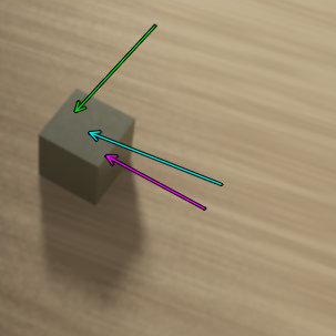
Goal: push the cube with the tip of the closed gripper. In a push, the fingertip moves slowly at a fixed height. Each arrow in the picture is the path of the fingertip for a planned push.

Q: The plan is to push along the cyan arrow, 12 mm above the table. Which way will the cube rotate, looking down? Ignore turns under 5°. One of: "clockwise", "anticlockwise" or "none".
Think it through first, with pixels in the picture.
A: The push goes from [221, 184] to [90, 132].
In the picture, it goes mostly left.
The center of mass is at [85, 147]. Projected to the push's height, it's at [86, 142].
The push's line passes above the center of mass.
Pushing left, above the center of mass, turns it counterclockwise.
Answer: anticlockwise
